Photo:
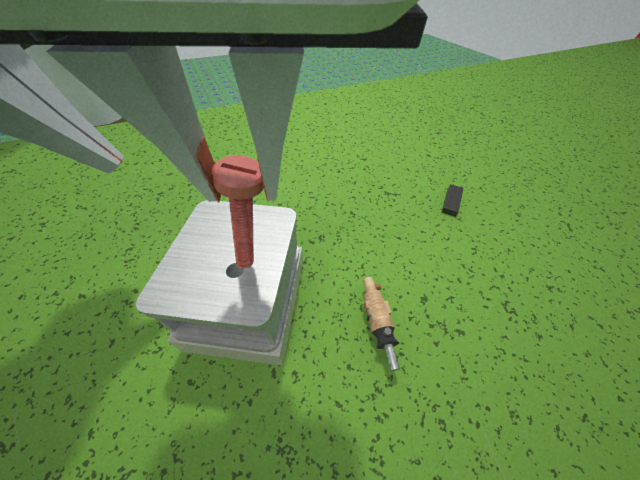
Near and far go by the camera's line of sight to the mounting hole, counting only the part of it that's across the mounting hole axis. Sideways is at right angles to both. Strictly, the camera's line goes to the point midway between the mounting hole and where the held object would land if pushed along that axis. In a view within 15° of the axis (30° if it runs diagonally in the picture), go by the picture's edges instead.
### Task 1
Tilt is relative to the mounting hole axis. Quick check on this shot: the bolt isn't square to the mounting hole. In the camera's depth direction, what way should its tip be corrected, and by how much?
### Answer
Toward the camera, 6°

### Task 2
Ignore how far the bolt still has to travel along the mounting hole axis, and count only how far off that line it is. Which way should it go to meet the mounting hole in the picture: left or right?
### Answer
Left

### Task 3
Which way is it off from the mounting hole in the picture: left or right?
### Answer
Right

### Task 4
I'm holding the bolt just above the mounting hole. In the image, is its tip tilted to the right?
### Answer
No

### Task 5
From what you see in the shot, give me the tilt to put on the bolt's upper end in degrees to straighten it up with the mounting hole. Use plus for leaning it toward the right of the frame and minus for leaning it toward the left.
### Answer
-8°

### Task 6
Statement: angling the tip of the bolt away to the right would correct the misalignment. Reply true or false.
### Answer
true
